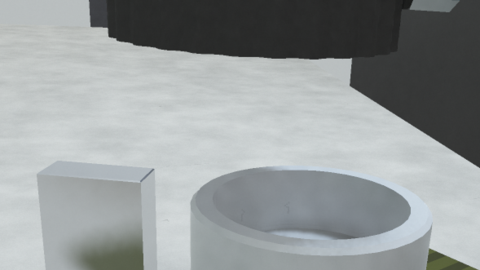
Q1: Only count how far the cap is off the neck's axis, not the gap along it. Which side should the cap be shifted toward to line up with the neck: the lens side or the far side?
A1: the lens side

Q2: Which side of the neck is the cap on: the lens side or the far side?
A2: the far side

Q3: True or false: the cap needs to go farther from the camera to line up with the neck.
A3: False

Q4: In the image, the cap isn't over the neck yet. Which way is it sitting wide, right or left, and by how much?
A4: Left, 11.9 mm

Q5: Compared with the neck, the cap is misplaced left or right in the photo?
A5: Left
